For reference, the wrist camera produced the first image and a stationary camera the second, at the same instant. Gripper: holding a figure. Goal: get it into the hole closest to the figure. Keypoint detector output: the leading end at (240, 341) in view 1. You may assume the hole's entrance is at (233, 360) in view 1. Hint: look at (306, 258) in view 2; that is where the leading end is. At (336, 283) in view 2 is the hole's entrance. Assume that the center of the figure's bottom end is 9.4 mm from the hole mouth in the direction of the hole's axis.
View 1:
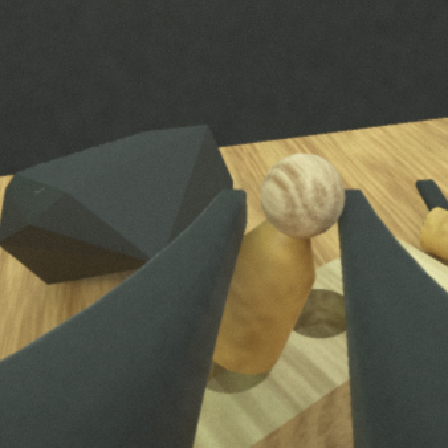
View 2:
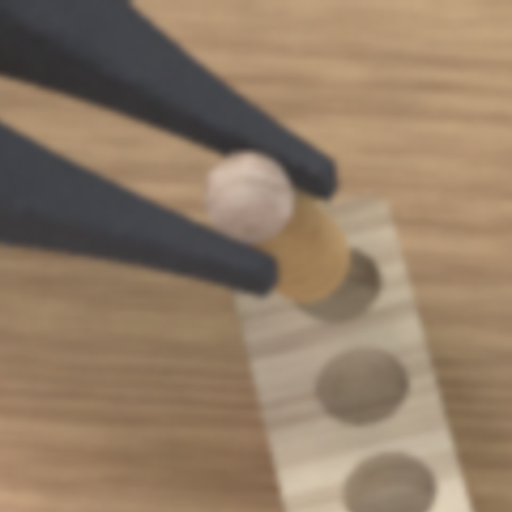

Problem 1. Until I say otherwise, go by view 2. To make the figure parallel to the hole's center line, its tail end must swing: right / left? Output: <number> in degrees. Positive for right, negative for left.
12

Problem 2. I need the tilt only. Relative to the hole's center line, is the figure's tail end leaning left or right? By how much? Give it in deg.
left, 12 degrees

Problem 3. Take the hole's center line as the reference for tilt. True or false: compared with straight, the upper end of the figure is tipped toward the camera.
True

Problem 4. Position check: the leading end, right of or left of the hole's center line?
left
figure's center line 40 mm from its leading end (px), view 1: (304, 191)
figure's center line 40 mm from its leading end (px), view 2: (246, 197)
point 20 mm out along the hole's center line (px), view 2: (321, 224)
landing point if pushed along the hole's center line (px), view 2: (313, 285)
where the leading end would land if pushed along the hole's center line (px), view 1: (241, 373)

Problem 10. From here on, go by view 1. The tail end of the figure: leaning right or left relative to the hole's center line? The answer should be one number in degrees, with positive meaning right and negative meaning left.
20
